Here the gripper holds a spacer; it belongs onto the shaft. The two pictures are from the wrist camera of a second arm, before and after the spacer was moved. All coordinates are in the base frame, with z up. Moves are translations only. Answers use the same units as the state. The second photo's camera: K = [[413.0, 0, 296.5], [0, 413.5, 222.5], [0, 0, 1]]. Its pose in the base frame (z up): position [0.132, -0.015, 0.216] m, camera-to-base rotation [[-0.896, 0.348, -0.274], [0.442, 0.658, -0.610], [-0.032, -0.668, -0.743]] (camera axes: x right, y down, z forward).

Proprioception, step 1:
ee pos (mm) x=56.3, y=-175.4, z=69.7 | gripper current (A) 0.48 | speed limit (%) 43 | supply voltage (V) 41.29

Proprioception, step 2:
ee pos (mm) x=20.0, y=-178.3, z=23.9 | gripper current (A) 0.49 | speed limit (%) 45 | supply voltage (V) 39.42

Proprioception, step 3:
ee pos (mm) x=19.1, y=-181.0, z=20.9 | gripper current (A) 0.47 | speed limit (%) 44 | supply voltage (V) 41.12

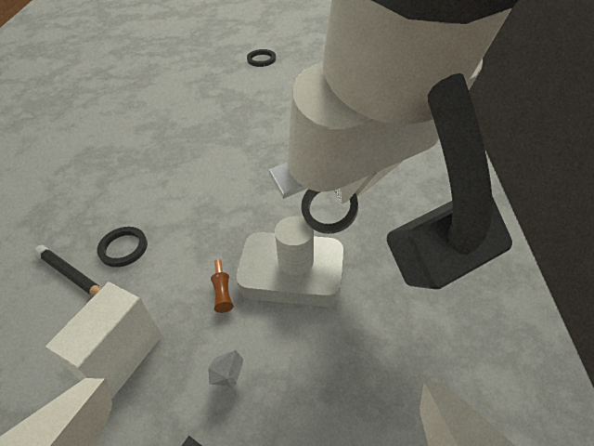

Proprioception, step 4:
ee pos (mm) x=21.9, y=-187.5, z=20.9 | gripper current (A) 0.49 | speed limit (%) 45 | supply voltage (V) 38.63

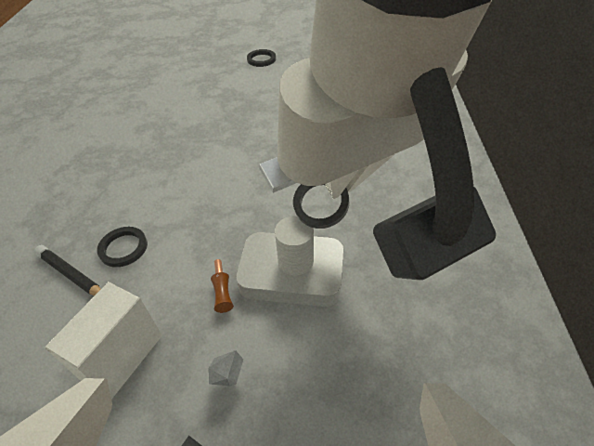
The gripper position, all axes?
x=21.9, y=-187.5, z=20.9
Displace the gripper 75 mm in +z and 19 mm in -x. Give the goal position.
x=2.9, y=-187.5, z=95.9
